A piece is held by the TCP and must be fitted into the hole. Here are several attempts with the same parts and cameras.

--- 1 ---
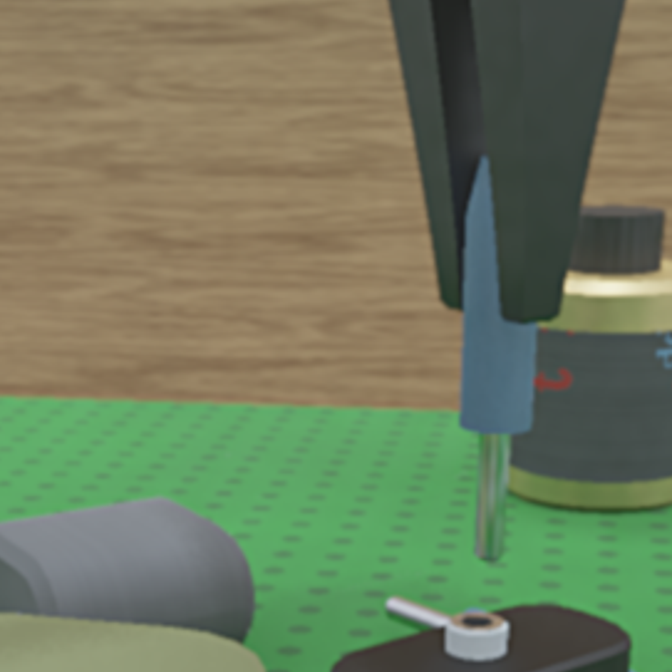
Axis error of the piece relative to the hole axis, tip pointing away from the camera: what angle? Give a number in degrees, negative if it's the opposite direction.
0
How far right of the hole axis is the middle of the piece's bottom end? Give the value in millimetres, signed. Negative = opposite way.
1.2
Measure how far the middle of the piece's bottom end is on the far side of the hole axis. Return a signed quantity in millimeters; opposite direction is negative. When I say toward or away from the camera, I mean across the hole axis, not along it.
8.6
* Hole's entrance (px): (476, 621)
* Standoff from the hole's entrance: 6.0 mm

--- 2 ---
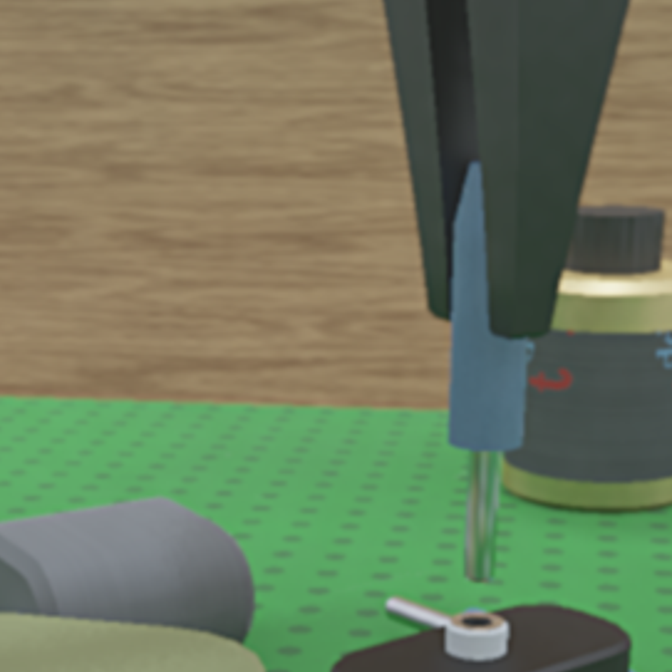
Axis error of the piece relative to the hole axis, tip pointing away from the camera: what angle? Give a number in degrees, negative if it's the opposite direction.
0
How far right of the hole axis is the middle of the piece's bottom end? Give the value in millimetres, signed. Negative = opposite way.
0.0
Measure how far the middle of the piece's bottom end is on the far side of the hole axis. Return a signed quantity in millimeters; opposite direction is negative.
0.0
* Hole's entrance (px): (476, 621)
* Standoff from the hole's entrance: 5.9 mm

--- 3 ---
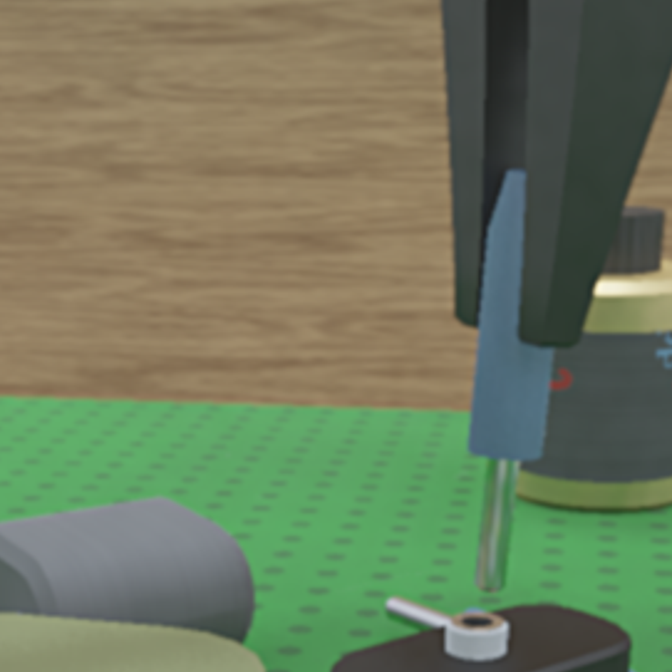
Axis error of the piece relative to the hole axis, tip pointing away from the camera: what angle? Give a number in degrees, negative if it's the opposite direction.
-1
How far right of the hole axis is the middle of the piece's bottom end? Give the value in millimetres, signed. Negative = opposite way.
1.4
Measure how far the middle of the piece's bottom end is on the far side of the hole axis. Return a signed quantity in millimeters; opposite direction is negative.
-0.6
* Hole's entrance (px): (476, 621)
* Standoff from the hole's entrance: 4.8 mm

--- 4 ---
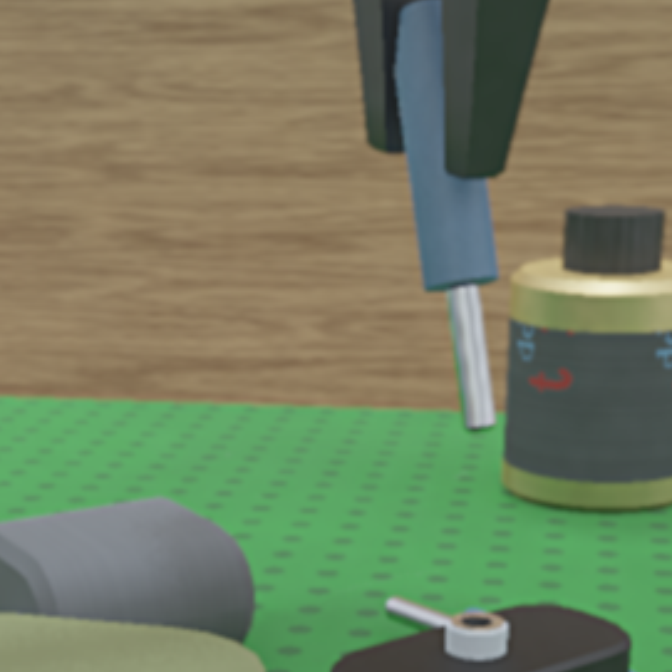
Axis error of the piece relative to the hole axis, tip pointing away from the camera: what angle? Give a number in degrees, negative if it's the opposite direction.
-16
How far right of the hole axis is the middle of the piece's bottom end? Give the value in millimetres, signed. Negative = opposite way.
-0.6
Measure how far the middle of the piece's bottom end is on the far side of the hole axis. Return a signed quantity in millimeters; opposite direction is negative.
-2.7
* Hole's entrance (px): (476, 621)
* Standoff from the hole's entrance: 25.9 mm
